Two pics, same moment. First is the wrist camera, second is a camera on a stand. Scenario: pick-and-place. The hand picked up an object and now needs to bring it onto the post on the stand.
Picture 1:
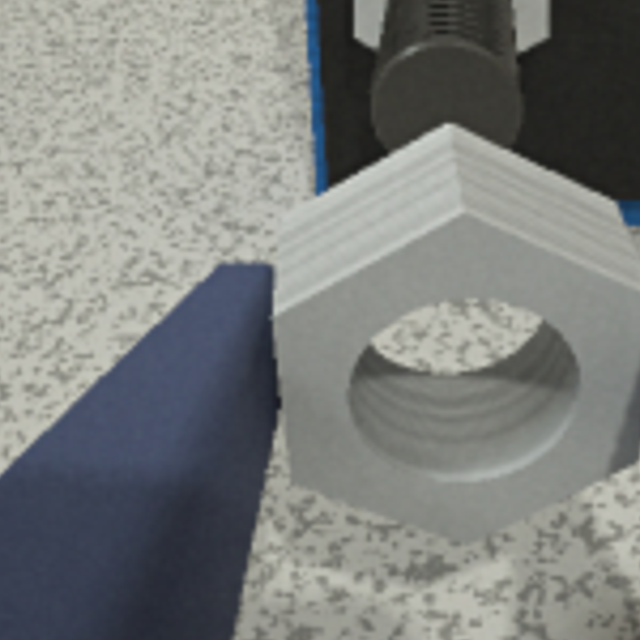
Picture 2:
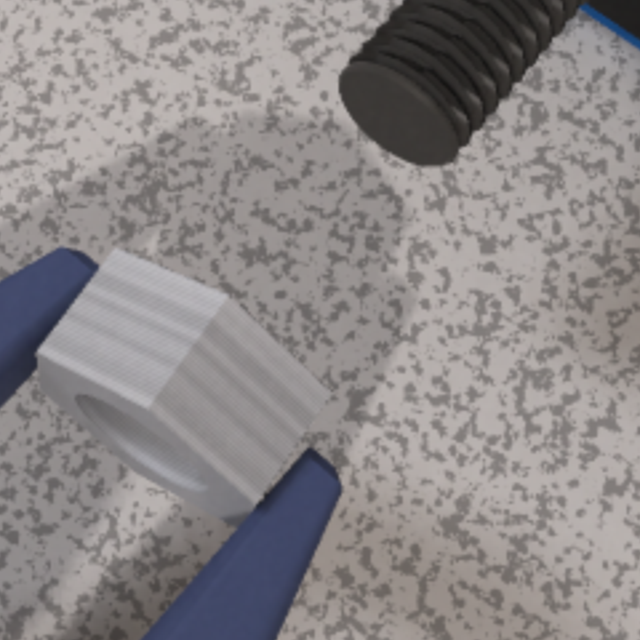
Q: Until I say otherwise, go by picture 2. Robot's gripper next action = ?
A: Tilt the object's tail end 5° to the left, pivoting on its leading end. Move the object 1 mm to the left and 1 mm nearer to the camera. Then push it straight on.
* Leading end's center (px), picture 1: (450,290)
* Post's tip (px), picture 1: (446,111)
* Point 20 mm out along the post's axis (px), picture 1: (443,187)
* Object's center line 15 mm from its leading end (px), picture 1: (463,382)
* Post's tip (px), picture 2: (393,119)
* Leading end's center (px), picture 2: (216,338)
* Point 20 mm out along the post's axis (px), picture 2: (303,223)
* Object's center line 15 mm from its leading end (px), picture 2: (150,431)
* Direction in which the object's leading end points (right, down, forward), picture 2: [0.58, -0.76, 0.28]
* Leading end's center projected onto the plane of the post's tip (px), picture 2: (397,126)
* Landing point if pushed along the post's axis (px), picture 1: (453,119)

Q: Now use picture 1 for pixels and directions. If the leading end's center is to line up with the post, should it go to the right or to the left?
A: Left

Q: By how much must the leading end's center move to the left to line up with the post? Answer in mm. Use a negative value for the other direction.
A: 1

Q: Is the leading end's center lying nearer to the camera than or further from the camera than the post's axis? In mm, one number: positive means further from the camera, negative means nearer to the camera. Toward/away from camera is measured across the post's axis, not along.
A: 1

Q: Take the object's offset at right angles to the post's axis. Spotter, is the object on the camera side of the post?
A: No
